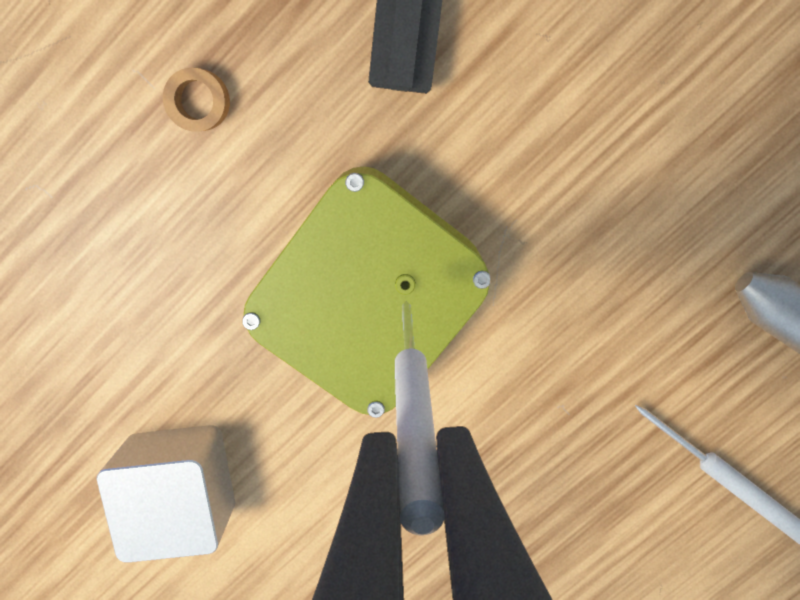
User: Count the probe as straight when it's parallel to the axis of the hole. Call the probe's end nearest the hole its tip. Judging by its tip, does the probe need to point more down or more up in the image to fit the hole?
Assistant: down
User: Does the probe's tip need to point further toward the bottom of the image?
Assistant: Yes
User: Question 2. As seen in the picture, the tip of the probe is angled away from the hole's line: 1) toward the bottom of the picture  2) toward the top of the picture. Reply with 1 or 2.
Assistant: 2
